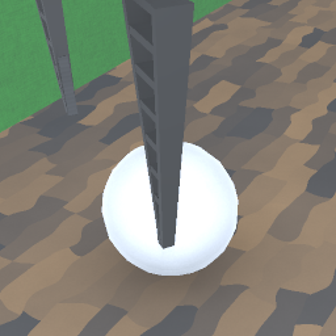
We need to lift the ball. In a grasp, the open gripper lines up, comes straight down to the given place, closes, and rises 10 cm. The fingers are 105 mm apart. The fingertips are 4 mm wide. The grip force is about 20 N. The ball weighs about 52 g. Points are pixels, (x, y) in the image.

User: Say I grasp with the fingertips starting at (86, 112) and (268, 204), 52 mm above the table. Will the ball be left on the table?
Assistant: Yes.
